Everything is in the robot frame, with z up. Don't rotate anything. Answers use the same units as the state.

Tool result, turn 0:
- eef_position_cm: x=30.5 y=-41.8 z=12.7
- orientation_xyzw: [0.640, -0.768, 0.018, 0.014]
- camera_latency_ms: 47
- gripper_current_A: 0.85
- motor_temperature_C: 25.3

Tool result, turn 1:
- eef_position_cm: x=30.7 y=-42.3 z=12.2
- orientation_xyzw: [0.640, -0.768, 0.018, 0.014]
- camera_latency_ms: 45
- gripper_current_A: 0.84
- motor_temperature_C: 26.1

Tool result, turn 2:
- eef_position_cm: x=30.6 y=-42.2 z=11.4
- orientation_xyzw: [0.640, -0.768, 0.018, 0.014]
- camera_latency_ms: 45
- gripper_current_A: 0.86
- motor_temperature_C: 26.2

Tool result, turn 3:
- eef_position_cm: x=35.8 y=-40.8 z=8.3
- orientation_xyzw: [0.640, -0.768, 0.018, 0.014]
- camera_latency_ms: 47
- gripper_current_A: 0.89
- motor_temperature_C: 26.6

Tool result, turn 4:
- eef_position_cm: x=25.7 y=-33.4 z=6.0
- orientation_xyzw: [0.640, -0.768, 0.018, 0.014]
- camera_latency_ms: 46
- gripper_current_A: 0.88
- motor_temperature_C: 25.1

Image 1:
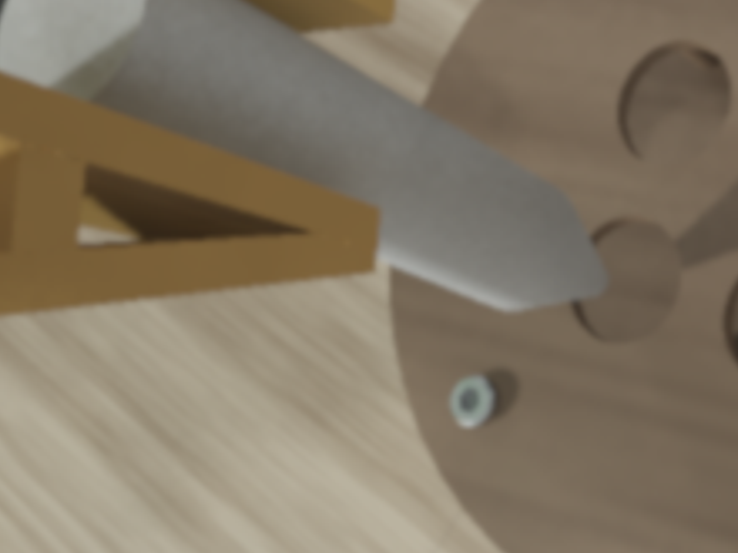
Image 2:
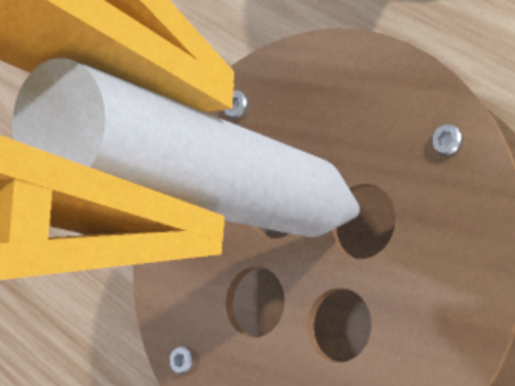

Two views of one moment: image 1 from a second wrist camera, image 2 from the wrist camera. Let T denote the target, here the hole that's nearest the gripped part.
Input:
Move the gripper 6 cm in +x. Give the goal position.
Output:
x=31.7 y=-33.4 z=6.0
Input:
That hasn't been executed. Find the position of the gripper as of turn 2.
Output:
x=30.6 y=-42.2 z=11.4
